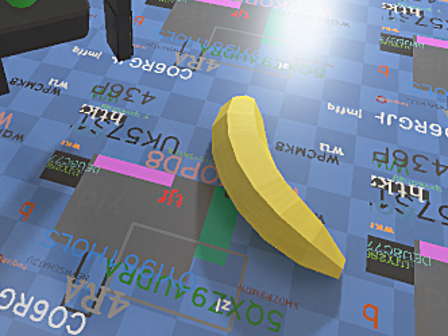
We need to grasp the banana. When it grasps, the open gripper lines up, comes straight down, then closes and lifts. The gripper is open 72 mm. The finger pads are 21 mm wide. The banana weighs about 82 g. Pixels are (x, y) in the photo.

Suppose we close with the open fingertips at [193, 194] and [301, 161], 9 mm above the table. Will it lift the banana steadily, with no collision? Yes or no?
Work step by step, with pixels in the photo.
Way in: clear.
The fingers overlap it by 22 mm from their tips.
Width at the pads: 37 mm
Once gripped, the pads press on it about 5° from head-on.
Weight: about 82 g
Center of mass: [258, 173], 6 mm horizontally from the middle of where it's gripped
The pads can hold that.
Answer: Yes
